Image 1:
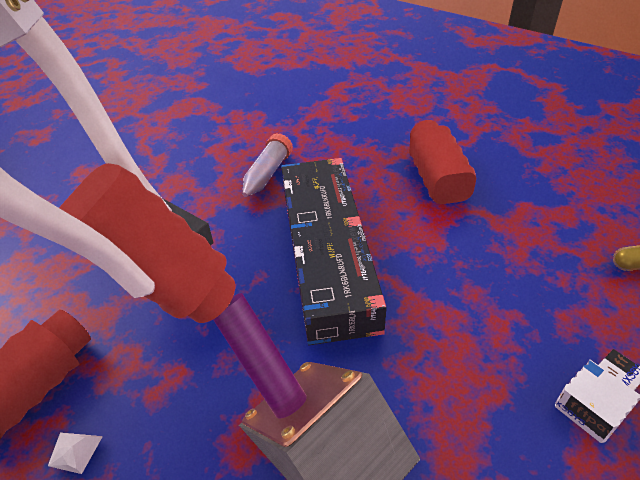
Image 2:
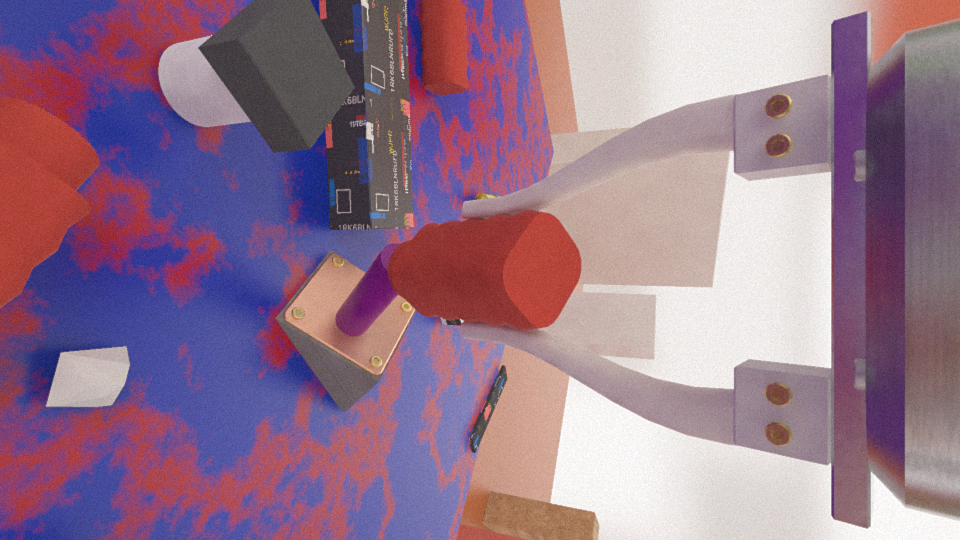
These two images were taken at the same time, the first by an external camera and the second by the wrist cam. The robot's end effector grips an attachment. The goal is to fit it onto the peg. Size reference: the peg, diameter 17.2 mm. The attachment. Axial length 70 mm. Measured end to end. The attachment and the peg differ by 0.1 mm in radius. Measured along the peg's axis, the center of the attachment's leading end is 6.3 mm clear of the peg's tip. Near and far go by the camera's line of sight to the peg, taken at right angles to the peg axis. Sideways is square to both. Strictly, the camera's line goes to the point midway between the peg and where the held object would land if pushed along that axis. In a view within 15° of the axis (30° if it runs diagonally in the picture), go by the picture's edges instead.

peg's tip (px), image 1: (226, 303)
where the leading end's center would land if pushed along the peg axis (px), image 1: (221, 310)
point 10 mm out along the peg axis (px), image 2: (410, 248)
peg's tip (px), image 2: (400, 260)

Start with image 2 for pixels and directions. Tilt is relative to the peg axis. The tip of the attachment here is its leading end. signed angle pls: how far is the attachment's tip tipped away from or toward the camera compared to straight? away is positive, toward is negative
+20°

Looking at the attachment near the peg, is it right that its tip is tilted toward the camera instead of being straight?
No

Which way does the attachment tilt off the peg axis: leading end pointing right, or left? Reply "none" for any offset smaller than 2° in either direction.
left
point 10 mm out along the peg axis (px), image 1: (214, 285)

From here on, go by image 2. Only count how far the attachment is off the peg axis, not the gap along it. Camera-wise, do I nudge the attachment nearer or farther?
farther

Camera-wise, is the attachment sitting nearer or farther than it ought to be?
nearer
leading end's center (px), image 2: (414, 270)
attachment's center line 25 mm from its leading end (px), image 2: (451, 270)
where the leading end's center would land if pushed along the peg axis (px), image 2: (407, 277)
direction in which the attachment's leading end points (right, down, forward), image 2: [-0.64, 0.00, 0.77]
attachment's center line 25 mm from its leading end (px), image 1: (173, 266)
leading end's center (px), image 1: (213, 298)

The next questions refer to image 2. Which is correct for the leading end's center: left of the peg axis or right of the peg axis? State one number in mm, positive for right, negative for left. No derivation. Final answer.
6.8

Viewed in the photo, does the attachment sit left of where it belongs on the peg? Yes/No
No
